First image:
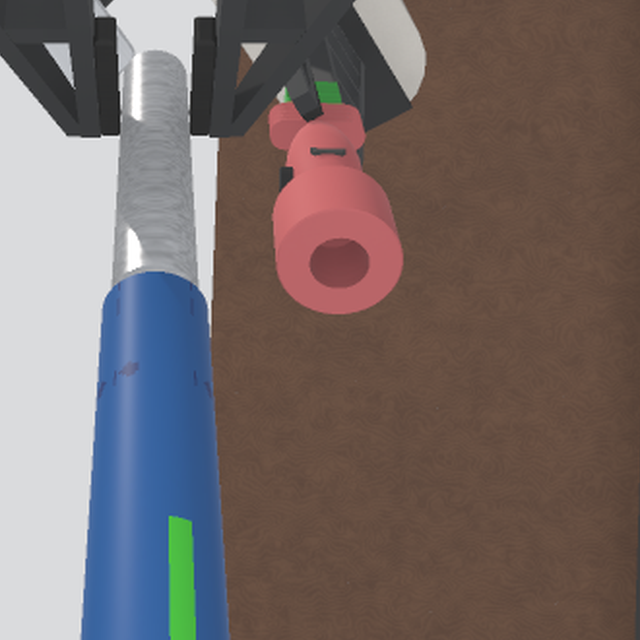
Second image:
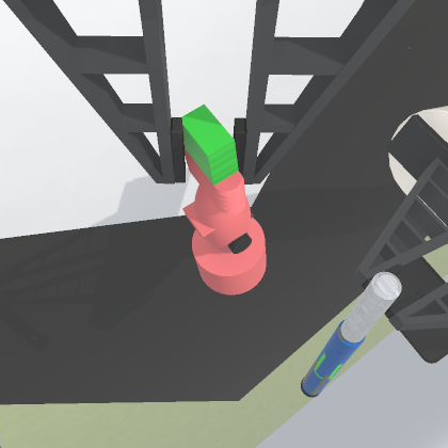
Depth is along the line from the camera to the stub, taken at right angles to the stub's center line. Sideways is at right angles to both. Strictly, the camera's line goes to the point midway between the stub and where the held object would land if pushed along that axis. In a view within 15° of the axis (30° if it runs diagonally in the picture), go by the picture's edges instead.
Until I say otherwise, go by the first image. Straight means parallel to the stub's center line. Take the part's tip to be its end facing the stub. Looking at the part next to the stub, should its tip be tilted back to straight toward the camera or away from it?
Its tip should be tilted back away from the camera.
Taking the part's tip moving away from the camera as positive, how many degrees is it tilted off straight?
-6°
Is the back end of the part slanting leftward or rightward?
It slants rightward.
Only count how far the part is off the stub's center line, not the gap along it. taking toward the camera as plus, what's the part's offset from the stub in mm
-42 mm
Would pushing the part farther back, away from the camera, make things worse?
Yes
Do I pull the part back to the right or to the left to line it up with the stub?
left
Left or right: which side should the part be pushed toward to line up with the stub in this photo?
left
